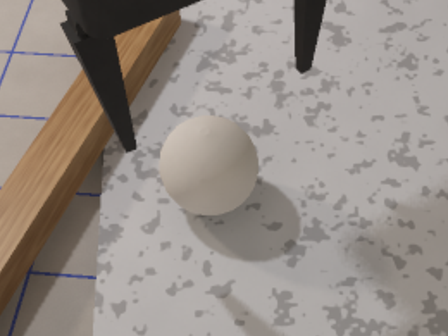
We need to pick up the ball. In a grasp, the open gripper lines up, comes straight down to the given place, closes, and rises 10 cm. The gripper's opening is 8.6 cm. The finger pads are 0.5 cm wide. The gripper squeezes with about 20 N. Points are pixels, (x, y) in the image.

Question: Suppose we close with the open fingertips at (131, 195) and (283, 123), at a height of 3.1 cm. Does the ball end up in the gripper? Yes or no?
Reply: Yes
